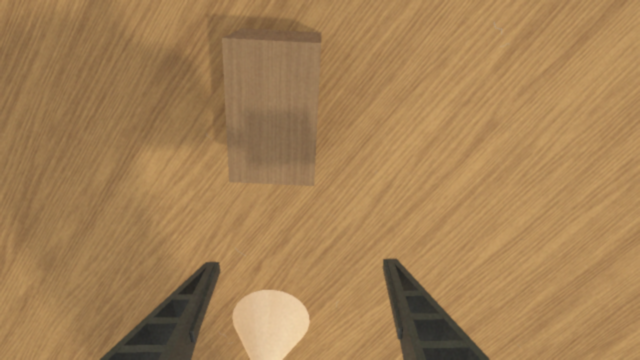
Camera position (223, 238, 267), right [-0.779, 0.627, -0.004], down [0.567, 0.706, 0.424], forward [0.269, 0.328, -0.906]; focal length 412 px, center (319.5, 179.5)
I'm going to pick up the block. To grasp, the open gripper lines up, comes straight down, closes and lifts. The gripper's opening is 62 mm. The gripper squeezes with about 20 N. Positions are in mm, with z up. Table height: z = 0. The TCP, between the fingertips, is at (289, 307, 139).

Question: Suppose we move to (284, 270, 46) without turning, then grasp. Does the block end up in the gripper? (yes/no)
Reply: yes

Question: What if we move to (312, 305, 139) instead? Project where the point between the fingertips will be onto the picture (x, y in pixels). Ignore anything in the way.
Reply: (252, 290)

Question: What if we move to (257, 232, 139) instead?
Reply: (220, 49)

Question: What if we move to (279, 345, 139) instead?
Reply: (380, 311)

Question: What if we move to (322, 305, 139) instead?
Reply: (233, 303)

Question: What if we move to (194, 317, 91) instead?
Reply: (487, 98)

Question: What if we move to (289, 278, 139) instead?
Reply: (248, 212)

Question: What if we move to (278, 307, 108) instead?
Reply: (323, 209)

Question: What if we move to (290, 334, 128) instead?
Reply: (340, 290)
